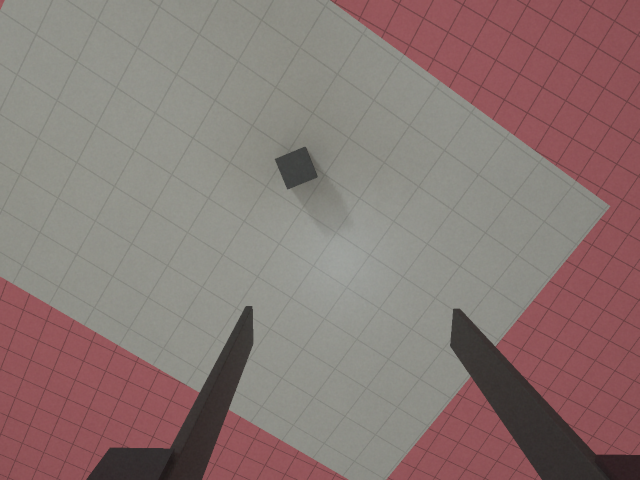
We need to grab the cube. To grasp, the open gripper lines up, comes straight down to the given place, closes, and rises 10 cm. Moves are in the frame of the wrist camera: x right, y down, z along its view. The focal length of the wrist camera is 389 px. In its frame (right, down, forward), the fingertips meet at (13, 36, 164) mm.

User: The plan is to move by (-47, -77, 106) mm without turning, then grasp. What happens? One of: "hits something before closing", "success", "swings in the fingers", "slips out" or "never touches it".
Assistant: success
